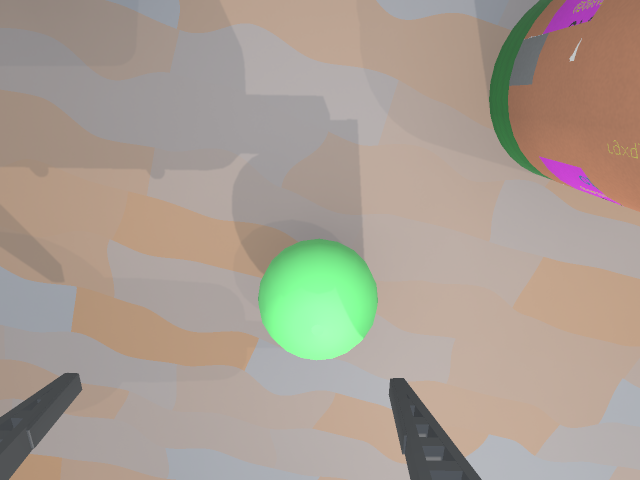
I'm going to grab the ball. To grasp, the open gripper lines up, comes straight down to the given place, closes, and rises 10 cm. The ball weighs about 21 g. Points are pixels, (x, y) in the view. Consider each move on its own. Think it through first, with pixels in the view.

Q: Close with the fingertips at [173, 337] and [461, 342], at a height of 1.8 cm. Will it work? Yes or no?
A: Way in: clear.
The fingers overlap it by 1.6 cm from their tips.
They meet a corner or a slope.
That's too steep for friction to hold.
Answer: No

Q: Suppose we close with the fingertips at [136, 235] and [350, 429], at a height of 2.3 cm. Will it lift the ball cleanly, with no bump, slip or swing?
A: Way in: clear.
Between the pads: nothing. They close 0.4 cm to the side of it.
Answer: No

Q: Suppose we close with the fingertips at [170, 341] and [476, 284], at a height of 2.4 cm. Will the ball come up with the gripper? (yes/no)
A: Way in: clear.
The fingers overlap it by 1.6 cm from their tips.
Width at the pads: 3.8 cm
Once gripped, the pads press on it about 10° from head-on.
Weight: about 21 g
Center of mass: [318, 298], 0.4 cm horizontally from the middle of where it's gripped
The pads can hold that.
Answer: yes

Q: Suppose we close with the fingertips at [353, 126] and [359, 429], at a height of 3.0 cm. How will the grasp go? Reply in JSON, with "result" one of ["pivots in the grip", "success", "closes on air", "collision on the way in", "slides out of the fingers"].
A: Way in: clear.
The fingers overlap it by 0.8 cm from their tips.
They meet a corner or a slope.
That's too steep for friction to hold.
Answer: {"result": "slides out of the fingers"}

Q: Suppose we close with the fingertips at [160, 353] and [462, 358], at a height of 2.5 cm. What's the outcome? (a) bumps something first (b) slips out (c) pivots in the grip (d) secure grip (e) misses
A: Way in: clear.
The fingers overlap it by 0.7 cm from their tips.
They meet a corner or a slope.
That's too steep for friction to hold.
Answer: b

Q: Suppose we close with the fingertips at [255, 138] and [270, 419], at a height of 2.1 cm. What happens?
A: Way in: clear.
The fingers overlap it by 1.2 cm from their tips.
They only catch its edge, so the first finger pushes it aside.
Answer: A finger catches its edge, and pushes it aside.
